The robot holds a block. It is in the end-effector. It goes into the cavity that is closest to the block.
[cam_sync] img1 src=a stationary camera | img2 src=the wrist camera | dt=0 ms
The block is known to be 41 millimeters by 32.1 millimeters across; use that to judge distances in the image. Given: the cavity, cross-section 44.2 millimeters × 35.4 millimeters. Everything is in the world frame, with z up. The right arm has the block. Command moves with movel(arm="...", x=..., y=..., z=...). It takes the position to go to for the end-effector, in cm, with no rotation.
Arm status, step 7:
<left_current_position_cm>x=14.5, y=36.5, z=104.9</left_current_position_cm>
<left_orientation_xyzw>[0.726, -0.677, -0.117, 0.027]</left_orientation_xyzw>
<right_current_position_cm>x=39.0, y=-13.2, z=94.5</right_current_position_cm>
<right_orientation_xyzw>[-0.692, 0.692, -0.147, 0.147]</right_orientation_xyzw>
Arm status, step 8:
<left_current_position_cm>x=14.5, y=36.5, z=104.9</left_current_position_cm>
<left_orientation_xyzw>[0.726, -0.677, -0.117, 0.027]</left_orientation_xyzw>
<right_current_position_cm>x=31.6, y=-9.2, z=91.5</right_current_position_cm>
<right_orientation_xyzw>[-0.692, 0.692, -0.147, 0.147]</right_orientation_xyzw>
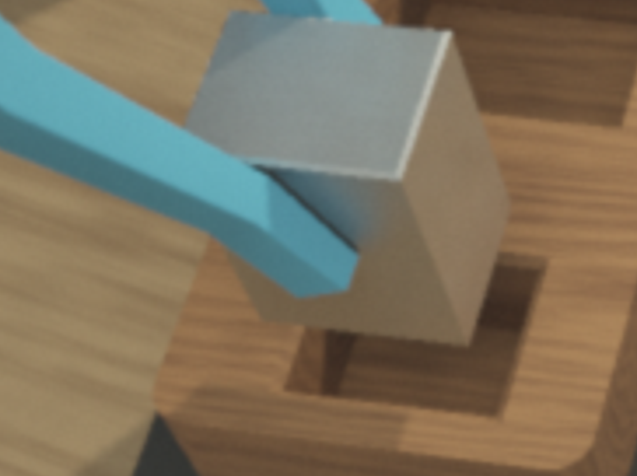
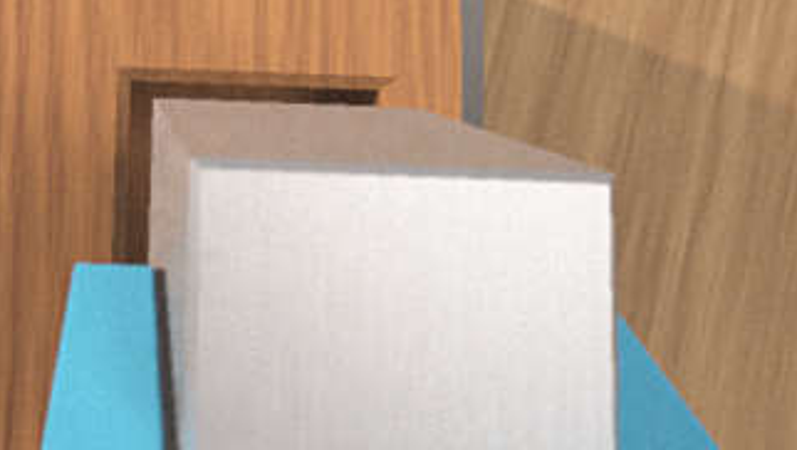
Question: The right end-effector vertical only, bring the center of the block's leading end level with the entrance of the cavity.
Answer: movel(arm="right", x=31.6, y=-9.2, z=89.3)
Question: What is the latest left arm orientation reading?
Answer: [0.726, -0.677, -0.117, 0.027]
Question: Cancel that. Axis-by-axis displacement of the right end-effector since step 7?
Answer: x=-7.4, y=4.0, z=-3.0
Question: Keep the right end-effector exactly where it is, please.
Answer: movel(arm="right", x=31.6, y=-9.2, z=91.5)
